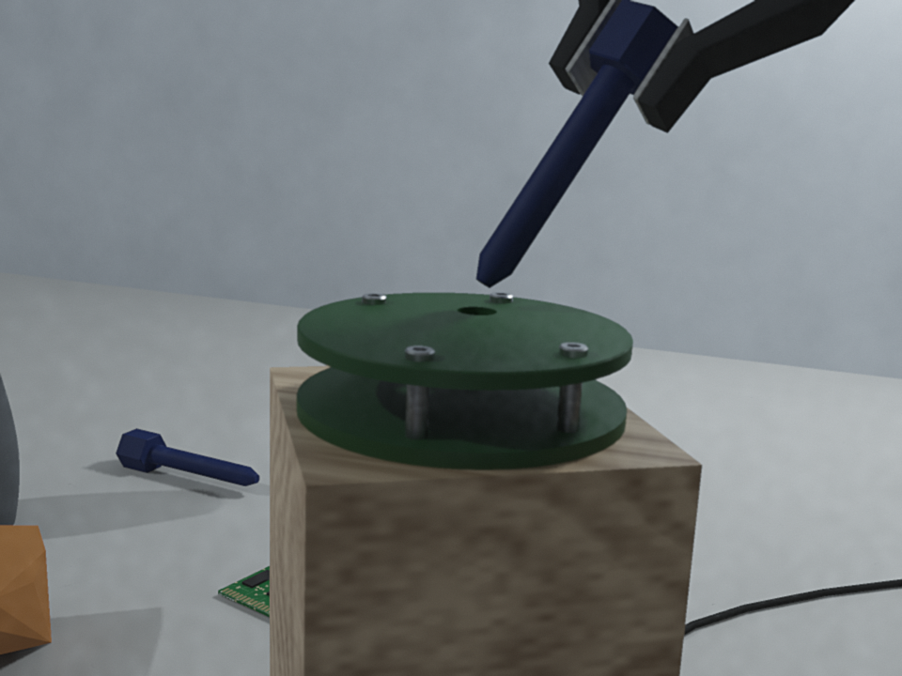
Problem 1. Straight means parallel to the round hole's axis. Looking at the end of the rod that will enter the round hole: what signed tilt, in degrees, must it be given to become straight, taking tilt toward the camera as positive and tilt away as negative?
-17°
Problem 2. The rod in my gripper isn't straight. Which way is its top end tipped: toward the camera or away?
Away from the camera.
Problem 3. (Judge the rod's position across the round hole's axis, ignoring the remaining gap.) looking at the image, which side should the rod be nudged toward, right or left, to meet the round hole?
left
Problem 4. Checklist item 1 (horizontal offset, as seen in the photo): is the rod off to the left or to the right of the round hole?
Right
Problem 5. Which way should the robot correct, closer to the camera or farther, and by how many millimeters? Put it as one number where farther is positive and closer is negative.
-3 mm
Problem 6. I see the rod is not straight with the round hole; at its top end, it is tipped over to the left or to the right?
It is tipped to the right.
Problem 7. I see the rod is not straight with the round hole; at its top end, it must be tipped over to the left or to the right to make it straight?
It must be tipped to the left.
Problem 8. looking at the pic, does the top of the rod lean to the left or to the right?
right
